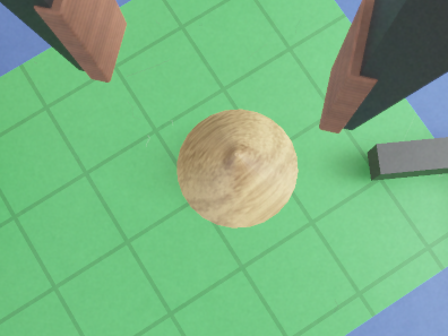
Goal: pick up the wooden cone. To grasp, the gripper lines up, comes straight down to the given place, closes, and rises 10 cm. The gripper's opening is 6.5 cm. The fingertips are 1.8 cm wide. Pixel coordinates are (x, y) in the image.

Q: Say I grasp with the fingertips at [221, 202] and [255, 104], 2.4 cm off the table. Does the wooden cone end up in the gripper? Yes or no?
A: No
